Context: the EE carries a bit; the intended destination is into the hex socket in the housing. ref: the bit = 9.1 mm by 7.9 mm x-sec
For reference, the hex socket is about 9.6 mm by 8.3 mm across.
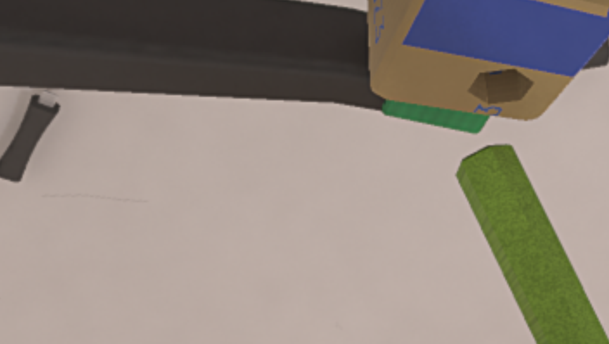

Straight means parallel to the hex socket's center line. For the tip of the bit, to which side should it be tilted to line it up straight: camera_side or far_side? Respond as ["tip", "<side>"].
["tip", "far_side"]

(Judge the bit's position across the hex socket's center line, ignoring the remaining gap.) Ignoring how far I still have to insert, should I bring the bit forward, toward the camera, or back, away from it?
I should bring it forward.

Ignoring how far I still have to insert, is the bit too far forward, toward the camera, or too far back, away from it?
It's too far back.

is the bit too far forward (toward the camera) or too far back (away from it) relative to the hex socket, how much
too far back, 3 mm

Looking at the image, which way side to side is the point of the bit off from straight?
Left

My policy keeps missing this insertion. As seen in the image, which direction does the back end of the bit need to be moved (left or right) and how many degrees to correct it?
Left, 19 degrees

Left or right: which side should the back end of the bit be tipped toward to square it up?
Left

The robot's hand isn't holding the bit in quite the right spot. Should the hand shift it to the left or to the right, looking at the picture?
It should shift it to the right.

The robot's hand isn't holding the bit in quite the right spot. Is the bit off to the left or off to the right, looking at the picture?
It's off to the left.

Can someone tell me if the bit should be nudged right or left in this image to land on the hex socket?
It should be nudged right.
